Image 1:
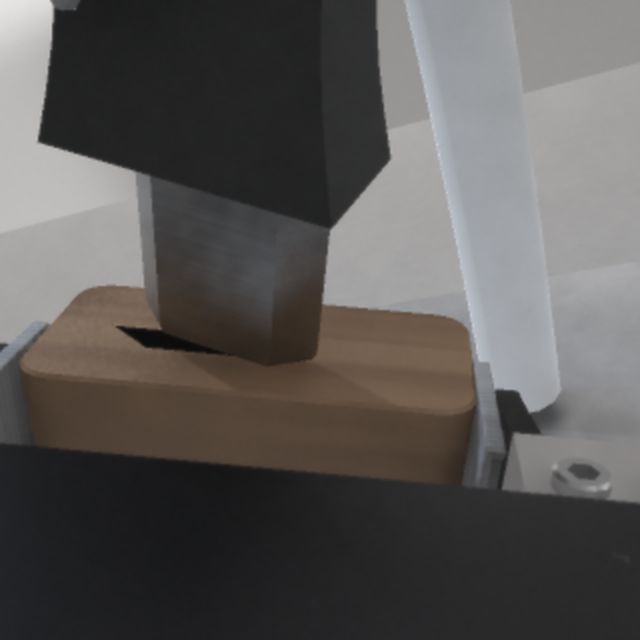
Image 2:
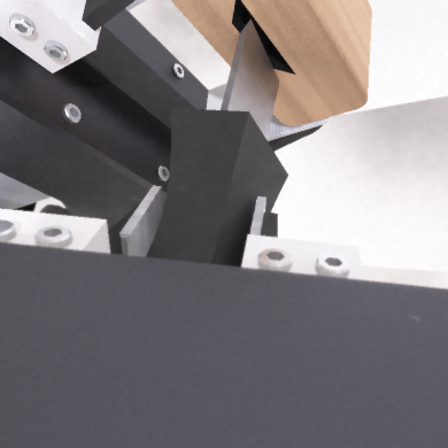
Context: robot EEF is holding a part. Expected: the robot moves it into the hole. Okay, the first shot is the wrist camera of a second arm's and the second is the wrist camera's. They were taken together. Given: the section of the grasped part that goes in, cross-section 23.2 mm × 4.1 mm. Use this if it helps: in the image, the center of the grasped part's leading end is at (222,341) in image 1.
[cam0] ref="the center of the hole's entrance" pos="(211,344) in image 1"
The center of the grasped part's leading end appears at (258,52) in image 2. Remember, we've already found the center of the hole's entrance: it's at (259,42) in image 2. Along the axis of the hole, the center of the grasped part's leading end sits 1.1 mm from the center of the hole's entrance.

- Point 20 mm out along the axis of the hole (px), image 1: (205,177)
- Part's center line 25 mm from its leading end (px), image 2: (234,151)
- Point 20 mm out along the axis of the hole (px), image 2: (249,116)
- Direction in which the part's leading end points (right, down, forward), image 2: [0.21, -0.97, 0.13]
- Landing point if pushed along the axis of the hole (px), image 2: (258,48)
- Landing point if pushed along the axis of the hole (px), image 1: (222,349)

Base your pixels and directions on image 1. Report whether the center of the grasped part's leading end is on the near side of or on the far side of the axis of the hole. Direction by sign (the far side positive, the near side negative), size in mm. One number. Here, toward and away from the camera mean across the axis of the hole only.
-1.5

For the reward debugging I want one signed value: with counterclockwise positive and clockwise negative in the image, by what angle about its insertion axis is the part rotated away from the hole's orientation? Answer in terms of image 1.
-15.5°

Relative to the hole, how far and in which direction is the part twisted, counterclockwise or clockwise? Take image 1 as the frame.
It's twisted 15.5° clockwise.

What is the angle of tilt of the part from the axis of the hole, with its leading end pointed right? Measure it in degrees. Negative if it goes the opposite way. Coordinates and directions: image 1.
-1.3

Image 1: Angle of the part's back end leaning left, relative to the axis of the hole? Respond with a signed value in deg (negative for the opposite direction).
-1.3

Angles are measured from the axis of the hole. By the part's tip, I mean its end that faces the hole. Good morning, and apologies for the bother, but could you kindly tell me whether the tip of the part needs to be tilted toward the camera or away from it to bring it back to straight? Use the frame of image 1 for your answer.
Toward

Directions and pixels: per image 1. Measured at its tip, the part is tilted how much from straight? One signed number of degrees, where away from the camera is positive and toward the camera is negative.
+10.4°
